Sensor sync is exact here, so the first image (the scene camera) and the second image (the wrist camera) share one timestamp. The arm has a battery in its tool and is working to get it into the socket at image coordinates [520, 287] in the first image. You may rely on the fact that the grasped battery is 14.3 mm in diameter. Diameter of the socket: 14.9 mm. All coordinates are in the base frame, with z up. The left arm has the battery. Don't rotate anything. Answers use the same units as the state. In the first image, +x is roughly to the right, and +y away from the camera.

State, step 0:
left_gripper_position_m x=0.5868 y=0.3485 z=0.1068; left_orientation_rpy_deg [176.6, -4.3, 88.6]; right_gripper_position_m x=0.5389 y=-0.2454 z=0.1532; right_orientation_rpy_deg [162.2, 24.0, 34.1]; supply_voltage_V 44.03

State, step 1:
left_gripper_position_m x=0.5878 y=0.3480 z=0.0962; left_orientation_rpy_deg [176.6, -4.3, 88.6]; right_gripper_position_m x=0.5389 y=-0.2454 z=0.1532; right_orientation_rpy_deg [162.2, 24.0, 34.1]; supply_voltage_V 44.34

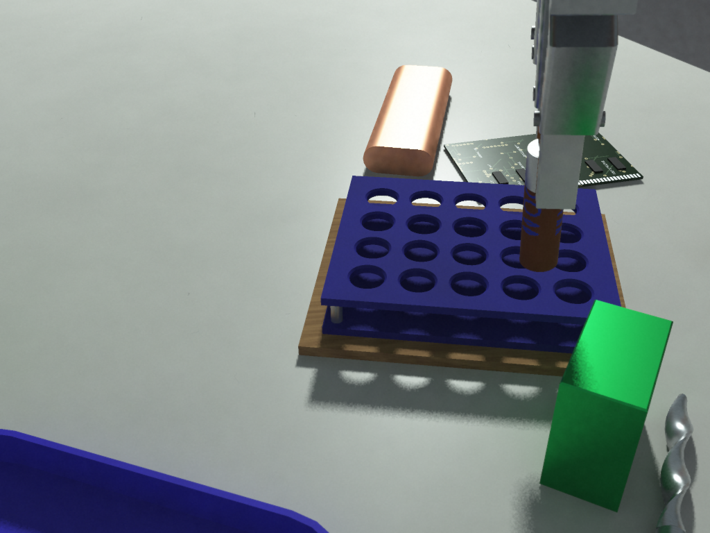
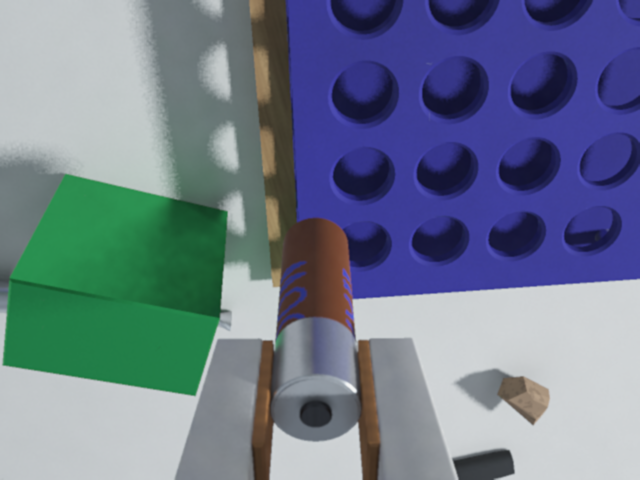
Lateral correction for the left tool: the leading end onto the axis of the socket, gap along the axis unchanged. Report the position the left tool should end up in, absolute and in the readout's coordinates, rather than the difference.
x=0.5844 y=0.3618 z=0.0962
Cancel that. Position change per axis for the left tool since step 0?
x=0.0010 y=-0.0005 z=-0.0106
